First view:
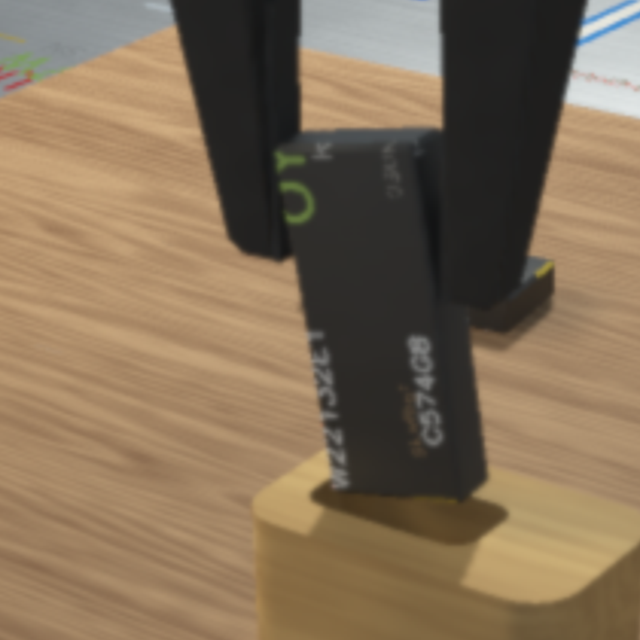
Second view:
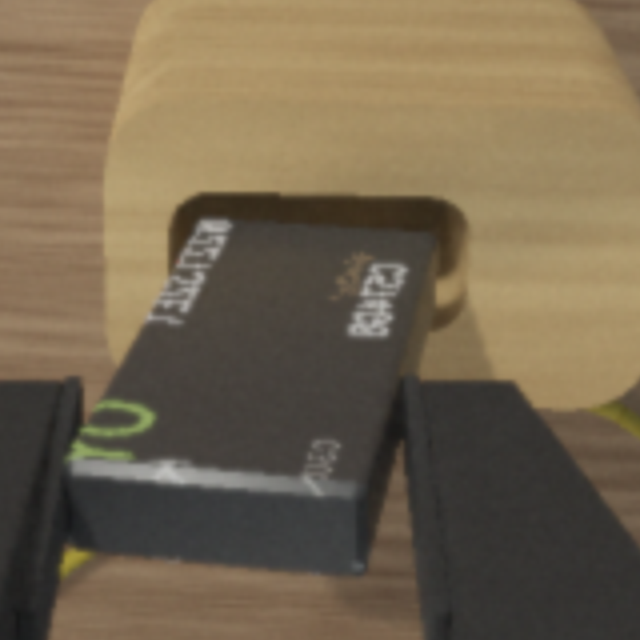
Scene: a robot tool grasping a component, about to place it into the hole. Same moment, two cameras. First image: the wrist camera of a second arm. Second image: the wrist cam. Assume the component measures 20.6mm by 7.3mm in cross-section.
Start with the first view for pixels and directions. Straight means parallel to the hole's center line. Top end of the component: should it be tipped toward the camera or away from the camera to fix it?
toward
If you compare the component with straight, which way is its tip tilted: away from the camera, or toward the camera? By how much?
Toward the camera, 5.6 degrees
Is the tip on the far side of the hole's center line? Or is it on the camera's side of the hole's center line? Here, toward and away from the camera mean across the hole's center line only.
far side
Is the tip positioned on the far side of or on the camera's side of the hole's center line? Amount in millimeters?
1 mm to the far side
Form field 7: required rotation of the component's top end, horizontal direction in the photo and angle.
Right, 8.3°
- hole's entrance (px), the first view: [407, 504]
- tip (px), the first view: [411, 488]
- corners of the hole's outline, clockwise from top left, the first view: [297, 498], [354, 460], [519, 510], [464, 551]
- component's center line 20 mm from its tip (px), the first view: [388, 336]
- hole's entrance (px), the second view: [319, 263]
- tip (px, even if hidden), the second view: [318, 262]
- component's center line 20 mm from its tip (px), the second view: [276, 364]
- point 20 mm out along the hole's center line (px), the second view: [323, 366]
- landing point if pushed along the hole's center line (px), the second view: [318, 253]
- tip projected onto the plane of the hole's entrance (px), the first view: [410, 501]
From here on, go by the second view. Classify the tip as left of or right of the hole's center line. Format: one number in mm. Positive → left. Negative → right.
0
